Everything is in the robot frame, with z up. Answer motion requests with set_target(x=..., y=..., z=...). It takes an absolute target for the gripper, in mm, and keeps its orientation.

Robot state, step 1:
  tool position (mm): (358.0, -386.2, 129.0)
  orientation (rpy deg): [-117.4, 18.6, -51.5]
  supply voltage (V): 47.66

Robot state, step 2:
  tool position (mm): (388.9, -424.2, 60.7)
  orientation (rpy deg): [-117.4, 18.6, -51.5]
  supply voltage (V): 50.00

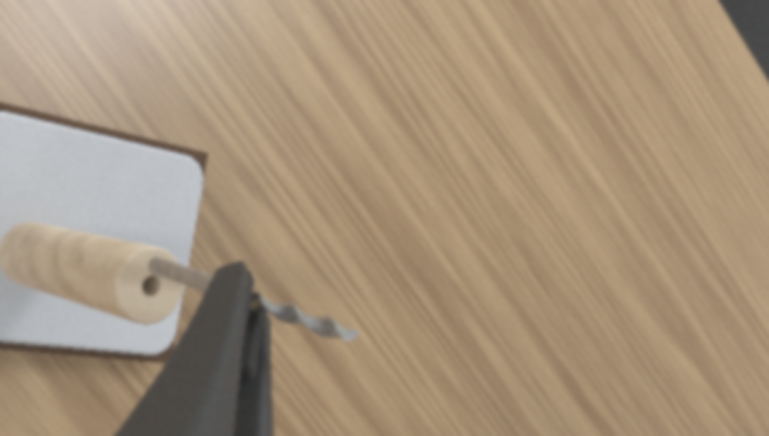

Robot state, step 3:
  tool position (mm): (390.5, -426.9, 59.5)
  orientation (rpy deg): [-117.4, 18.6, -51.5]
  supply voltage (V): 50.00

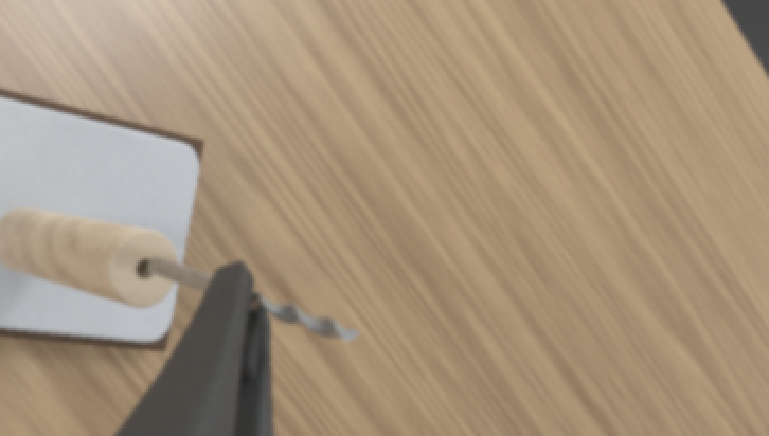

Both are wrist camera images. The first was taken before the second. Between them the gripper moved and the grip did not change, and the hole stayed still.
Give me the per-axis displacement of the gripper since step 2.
(1.6, -2.7, -1.2)
